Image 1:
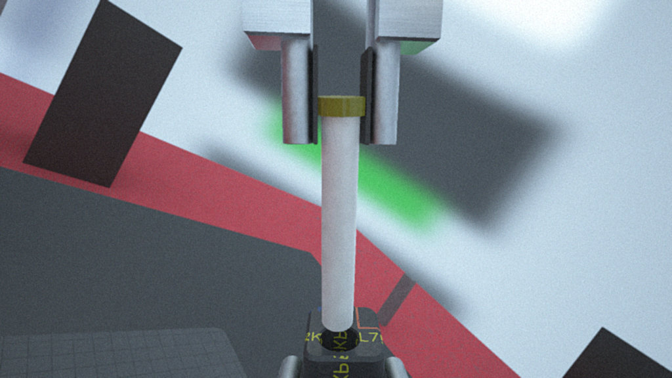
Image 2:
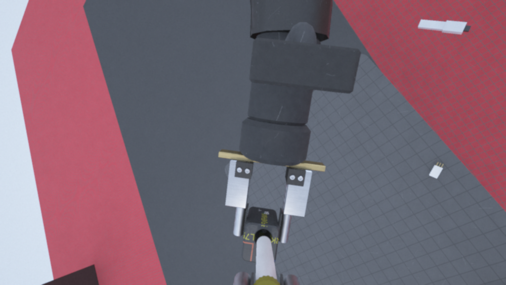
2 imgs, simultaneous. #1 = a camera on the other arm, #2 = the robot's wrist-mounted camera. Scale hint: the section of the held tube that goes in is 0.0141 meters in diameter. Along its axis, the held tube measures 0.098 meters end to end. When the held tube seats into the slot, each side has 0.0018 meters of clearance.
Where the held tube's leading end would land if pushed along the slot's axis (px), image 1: (337, 334)
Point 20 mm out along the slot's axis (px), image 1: (339, 296)
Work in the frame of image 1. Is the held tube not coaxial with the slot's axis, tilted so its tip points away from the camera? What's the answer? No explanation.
Yes
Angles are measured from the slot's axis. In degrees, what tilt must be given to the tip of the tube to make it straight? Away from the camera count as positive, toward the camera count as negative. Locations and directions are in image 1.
-8°
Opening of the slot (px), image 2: (263, 238)
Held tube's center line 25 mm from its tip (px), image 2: (264, 252)
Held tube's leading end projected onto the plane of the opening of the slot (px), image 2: (263, 240)
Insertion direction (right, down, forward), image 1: [-0.01, 0.98, 0.19]
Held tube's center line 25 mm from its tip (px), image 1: (338, 274)
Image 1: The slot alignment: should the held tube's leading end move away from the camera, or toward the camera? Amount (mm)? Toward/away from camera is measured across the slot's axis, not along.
Toward, 2.2 mm
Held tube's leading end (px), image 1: (337, 321)
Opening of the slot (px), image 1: (339, 337)
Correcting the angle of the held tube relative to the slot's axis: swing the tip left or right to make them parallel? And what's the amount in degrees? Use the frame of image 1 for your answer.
0°
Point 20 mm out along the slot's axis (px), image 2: (263, 247)
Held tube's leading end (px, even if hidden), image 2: (263, 243)
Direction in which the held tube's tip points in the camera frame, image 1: [-0.01, 0.95, 0.33]
